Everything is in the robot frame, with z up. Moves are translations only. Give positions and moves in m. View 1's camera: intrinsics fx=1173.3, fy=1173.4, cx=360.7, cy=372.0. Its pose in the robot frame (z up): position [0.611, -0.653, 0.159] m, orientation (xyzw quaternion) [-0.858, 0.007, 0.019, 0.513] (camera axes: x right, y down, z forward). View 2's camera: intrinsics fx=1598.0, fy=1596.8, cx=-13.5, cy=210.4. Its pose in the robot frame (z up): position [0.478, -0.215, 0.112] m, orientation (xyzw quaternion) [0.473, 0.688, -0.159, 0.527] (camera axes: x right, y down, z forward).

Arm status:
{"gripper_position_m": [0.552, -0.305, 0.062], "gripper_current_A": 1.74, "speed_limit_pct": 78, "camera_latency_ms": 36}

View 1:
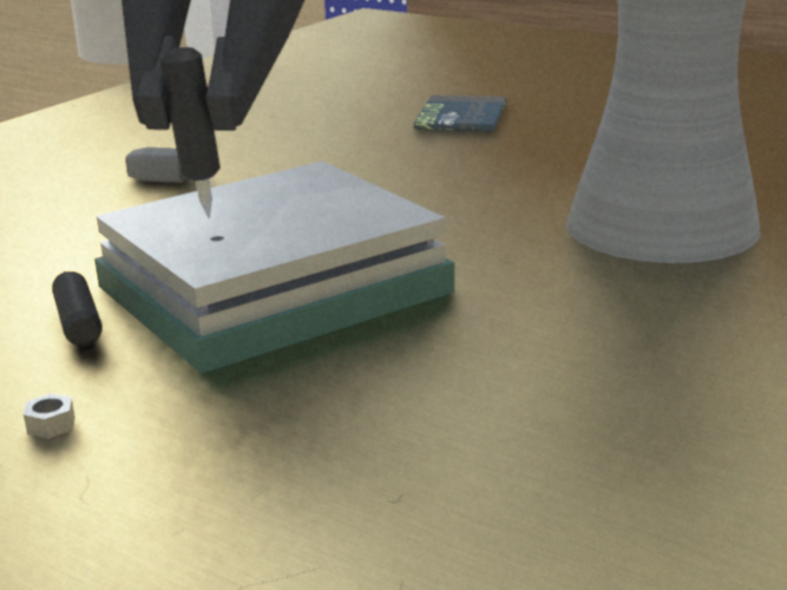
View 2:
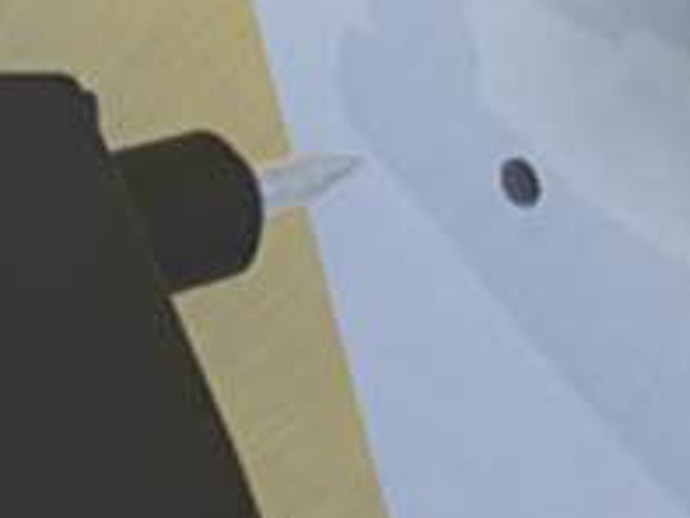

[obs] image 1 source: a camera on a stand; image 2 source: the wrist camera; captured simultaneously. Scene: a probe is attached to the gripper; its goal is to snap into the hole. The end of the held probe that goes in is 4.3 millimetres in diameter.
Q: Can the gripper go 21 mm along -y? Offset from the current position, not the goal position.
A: [0.000, -0.021, 0.000]
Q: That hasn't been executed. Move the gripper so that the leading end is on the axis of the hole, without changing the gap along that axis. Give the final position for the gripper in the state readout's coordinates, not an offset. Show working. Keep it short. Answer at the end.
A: Now at [0.552, -0.305, 0.062]
Move by [0.001, 0.009, 0.000]
x: 0.552 + 0.001 = 0.553
y: -0.305 + 0.009 = -0.296
z: 0.062 + 0.000 = 0.062
=> [0.553, -0.296, 0.062]
